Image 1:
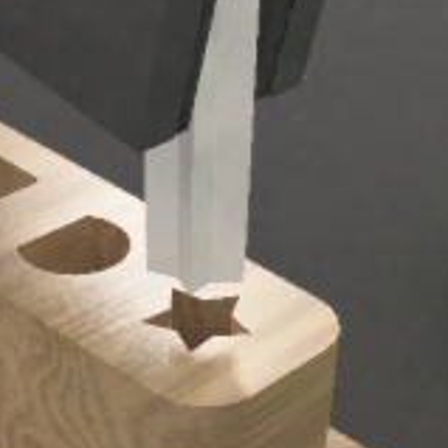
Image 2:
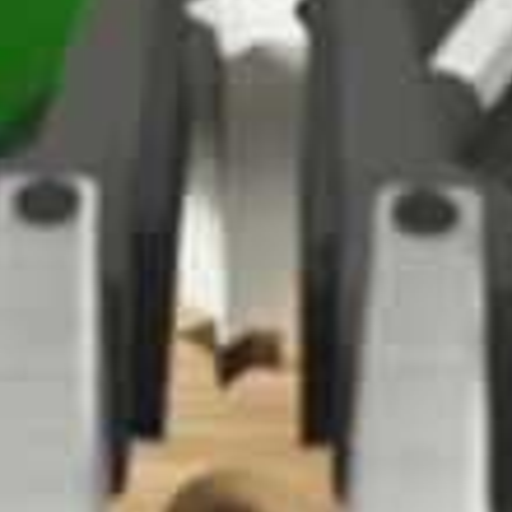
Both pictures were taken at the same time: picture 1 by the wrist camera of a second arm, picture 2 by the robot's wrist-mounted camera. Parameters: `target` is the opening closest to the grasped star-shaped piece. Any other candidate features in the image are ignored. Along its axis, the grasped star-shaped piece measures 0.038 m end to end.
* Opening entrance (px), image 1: (199, 317)
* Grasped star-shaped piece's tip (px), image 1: (197, 268)
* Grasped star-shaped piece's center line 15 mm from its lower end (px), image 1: (200, 148)
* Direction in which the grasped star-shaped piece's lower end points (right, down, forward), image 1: [-0.10, 0.75, 0.65]
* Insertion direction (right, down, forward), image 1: [-0.10, 0.75, 0.65]
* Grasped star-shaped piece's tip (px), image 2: (244, 300)
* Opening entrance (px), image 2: (243, 337)
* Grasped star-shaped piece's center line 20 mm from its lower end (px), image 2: (246, 161)
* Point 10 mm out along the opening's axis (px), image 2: (244, 273)
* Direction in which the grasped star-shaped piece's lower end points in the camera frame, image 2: [-0.01, 0.71, 0.71]
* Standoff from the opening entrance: 6.6 mm
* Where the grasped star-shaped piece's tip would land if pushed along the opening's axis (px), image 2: (243, 341)
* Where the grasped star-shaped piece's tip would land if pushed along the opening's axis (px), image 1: (195, 316)

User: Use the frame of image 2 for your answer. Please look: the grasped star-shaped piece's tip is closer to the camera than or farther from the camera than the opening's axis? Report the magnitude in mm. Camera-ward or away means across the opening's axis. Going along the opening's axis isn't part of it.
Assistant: 0.5 mm closer

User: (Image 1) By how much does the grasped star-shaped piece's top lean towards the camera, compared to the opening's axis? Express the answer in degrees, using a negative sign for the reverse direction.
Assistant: 0
